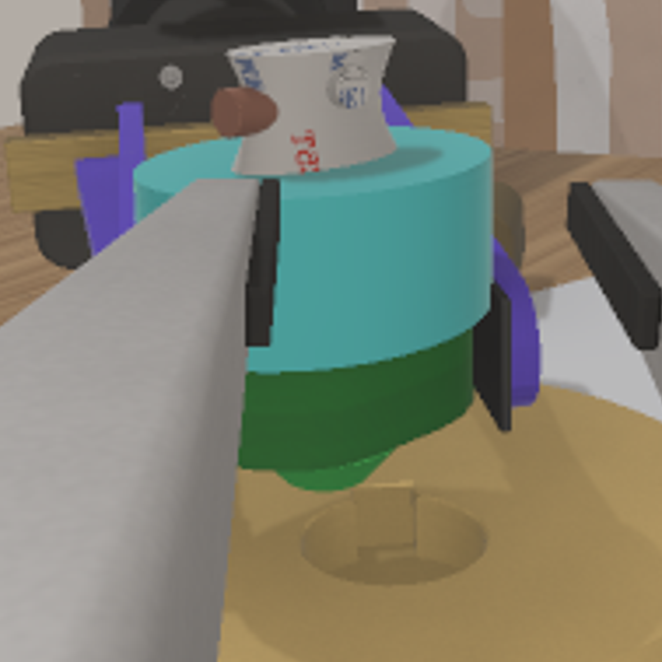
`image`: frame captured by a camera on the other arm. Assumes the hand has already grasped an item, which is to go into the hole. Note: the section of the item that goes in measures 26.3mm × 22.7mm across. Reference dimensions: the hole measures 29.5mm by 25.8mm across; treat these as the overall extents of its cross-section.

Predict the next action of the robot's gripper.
Tilt the item's back end 2° away from the camera, pivoting on its tip. Turn it 37° clockwise, as seen from its back end. Shift the item 9 mm right. Then push it straight in.

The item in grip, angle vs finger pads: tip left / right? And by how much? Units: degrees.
left, 1°
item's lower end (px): [326, 470]
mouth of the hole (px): [393, 536]
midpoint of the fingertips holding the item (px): [337, 386]
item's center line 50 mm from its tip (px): [315, 115]
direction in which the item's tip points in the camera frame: [0.03, 0.98, 0.20]
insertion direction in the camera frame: [0.04, 0.99, 0.16]
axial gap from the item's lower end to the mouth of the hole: 10 mm
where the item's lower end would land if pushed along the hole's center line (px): [329, 537]
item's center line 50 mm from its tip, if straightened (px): [308, 113]
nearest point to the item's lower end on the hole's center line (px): [390, 468]
